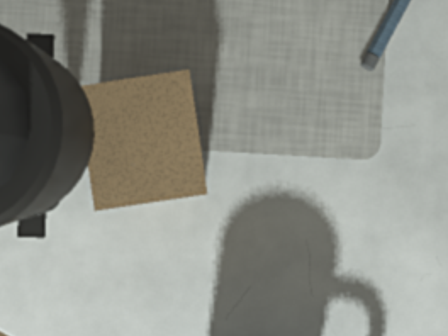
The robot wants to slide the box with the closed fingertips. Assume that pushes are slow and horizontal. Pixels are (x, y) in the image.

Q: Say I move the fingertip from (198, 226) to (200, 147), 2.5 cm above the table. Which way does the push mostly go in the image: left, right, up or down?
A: up

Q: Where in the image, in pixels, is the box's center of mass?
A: (147, 141)

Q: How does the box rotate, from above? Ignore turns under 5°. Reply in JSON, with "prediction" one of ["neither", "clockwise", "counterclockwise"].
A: {"prediction": "counterclockwise"}
